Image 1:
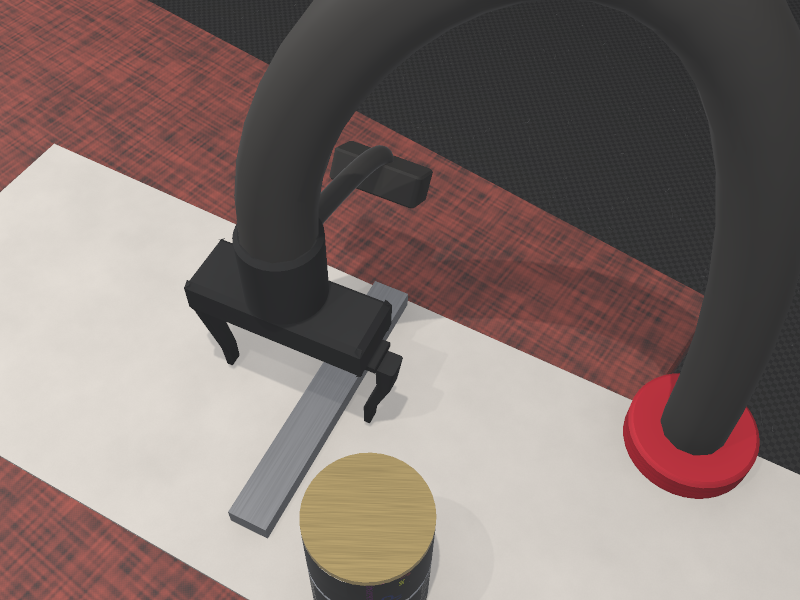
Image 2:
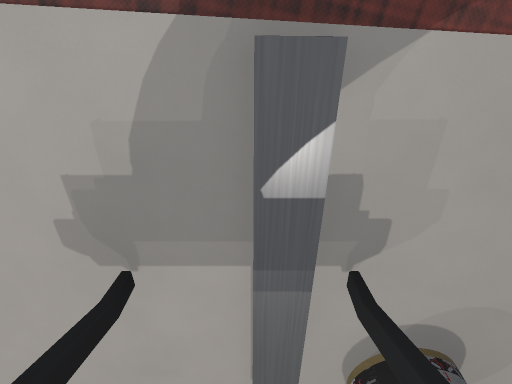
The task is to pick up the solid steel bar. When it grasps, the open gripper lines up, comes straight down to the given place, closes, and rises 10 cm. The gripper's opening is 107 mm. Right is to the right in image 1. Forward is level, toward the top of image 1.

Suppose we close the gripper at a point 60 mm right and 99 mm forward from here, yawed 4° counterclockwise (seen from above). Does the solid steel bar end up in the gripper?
No
